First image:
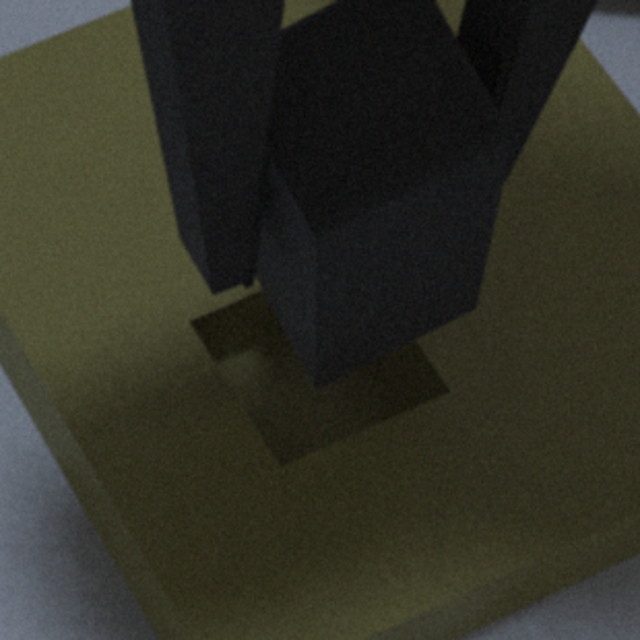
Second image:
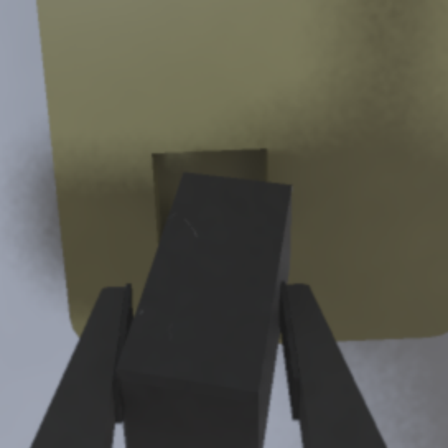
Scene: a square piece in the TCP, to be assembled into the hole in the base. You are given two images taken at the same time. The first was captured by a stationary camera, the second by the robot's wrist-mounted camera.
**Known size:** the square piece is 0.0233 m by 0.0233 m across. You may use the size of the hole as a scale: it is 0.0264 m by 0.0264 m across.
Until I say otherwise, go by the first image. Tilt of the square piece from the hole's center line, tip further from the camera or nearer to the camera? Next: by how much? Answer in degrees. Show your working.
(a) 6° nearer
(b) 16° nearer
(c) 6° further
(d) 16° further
If it were straight, the square piece would be seen about 38° from end-on
It's seen about 22° from end-on
Its tail end leans 38 - 22 = 16° nearer to the camera, so its tip points further from the camera
Answer: d
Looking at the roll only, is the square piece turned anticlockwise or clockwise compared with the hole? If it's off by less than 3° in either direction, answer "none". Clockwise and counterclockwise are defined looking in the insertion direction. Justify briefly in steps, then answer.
Across its tip, its midline runs from x=284, y=315 to x=427, y=242
Matched to the hole, that would run from x=285, y=317 to x=426, y=240
So it's rolled about 2° clockwise
Answer: none
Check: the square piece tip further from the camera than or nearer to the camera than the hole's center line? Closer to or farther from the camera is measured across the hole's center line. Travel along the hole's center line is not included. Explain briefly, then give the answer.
The first image: tip at x=355, y=278, hole at x=318, y=356
The second image: tip at x=238, y=216, hole at x=211, y=201
Let g be the gap along the axis, d the offset away from the first image's camera, and s the offset to the right in the first image
s ≈ 2.9 mm
In the first image it looks 10.7 mm out along the axis: 0.58 g + 0.81 d - 0.01 s = 10.7
In the second image it looks 3.2 mm out along the axis: 0.54 g - 0.67 d + 0.52 s = 3.2
Solving: g = 10.4 mm, d = 5.8 mm
Answer: further
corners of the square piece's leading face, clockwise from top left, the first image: x=249, y=249, x=391, y=176, x=464, y=308, x=320, y=381
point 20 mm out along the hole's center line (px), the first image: x=336, y=263
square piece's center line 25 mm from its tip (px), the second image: x=216, y=309
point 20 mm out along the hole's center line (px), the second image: x=213, y=255
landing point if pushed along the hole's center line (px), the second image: x=236, y=190
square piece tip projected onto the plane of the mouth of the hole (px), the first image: x=345, y=325
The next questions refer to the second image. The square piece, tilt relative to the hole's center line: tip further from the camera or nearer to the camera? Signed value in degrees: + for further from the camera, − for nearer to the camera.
-10
